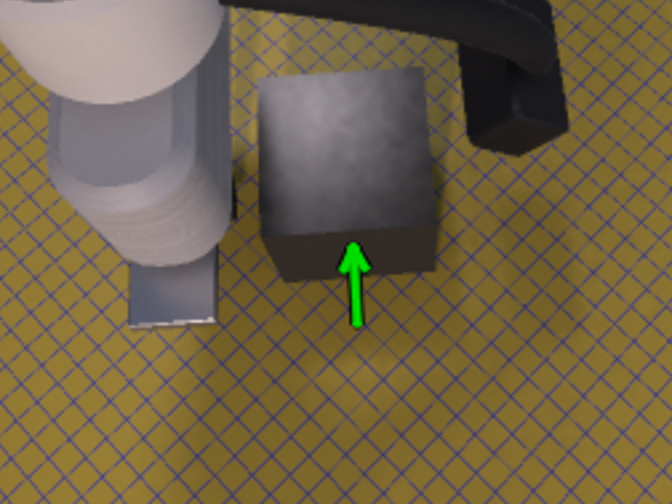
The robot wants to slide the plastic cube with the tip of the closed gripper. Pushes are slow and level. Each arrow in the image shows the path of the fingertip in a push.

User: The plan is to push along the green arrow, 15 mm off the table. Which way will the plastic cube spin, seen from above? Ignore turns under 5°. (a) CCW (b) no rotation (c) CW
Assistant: b

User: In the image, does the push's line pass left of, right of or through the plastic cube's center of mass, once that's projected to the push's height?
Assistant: Through it

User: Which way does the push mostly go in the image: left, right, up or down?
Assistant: up

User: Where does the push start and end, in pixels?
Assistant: From [357, 323] to [353, 247]
